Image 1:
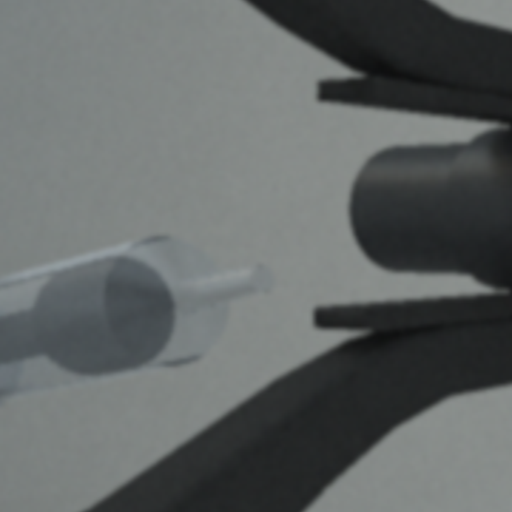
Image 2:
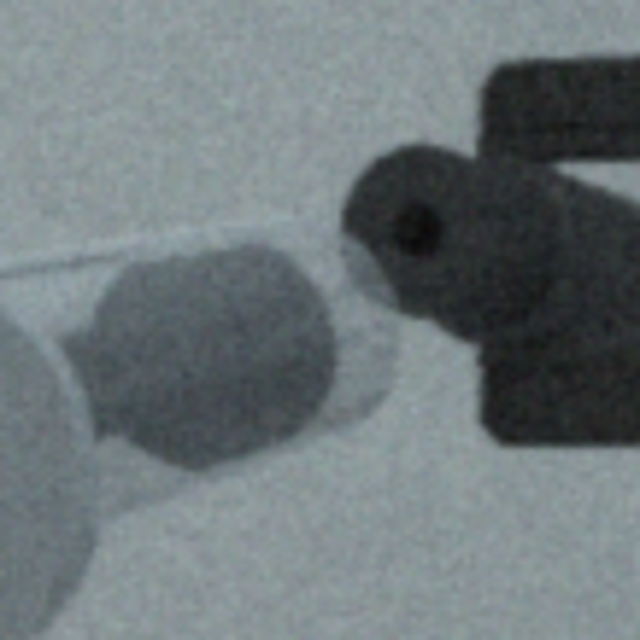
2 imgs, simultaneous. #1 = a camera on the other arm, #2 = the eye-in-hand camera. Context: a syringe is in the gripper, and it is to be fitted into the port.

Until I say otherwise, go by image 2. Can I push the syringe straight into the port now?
No. Tilt the syringe's rear end 9° toward the top of the picture and 7° to the far side, pivoting on its tip. Shift the syringe 6.8 mm toward the top of the picture and 7.2 mm to the far side. Then slide it straight in.
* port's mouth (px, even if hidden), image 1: [403, 209]
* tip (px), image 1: [262, 278]
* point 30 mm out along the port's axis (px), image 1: [242, 210]
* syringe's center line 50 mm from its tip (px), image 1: [11, 338]
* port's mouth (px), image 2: [417, 230]
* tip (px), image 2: [379, 308]
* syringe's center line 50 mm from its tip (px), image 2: [57, 393]
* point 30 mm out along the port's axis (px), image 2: [240, 182]
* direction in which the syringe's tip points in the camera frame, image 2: [0.29, -0.18, 0.94]
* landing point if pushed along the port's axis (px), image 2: [473, 326]
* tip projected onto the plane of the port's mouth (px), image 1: [363, 283]
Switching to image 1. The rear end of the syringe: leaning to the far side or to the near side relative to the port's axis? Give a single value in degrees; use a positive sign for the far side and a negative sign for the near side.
-4
